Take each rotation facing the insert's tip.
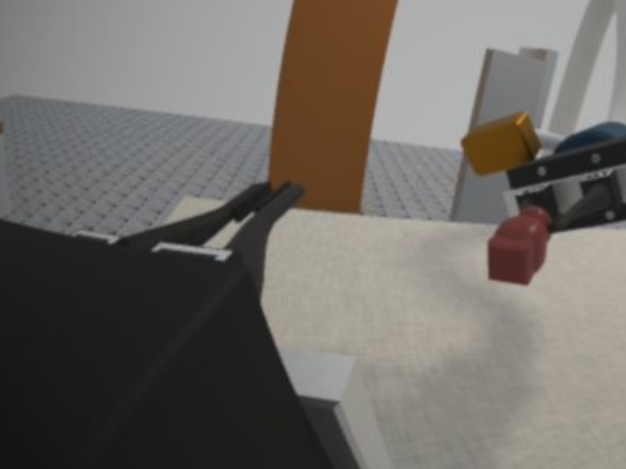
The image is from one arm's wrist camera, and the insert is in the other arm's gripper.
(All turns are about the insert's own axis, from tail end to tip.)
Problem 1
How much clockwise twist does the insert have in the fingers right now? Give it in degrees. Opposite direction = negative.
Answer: 18
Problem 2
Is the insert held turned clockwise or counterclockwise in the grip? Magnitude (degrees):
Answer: Clockwise, 18°
